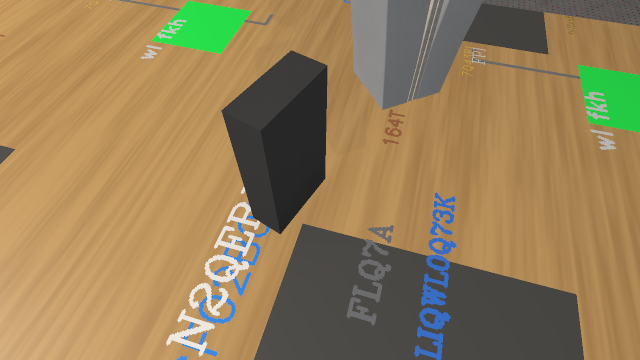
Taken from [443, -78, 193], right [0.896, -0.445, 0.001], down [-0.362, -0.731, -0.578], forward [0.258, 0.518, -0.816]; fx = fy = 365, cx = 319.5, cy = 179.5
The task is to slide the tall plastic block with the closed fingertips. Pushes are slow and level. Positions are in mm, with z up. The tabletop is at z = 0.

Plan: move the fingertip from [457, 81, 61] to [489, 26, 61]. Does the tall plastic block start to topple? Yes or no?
Yes
